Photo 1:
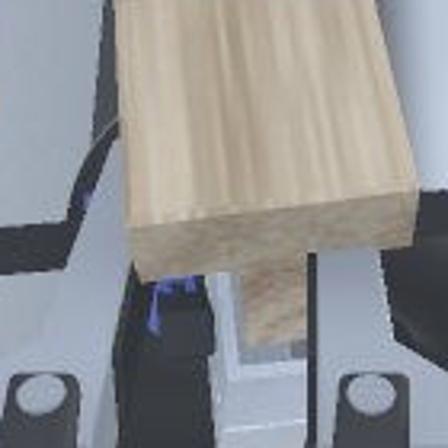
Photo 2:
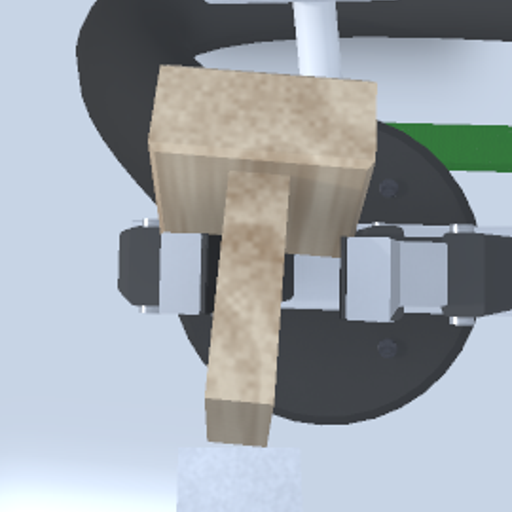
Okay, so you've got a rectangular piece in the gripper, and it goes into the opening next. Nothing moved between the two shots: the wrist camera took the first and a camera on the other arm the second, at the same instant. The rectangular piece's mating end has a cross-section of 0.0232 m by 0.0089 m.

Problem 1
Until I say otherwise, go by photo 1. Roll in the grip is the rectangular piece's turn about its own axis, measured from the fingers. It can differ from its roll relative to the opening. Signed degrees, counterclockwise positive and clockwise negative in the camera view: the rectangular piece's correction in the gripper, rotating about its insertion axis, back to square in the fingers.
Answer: -8°
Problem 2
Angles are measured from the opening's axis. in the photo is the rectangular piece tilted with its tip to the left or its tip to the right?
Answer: right
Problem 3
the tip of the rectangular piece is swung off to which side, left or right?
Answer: right
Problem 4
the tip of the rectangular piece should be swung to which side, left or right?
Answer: left
